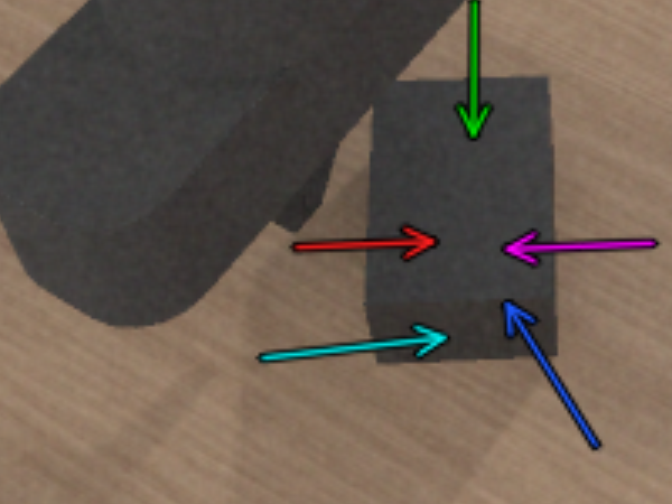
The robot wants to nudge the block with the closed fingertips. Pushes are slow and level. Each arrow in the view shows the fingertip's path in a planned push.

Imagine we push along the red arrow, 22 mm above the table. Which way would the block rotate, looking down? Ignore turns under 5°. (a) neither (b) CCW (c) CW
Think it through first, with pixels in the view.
The push goes from (296, 247) to (432, 241).
In the view, it goes mostly right.
The center of mass is at (464, 217). Projected to the push's height, it's at (461, 197).
The push's line passes below the center of mass.
Pushing right, below the center of mass, turns it counterclockwise.
Answer: b
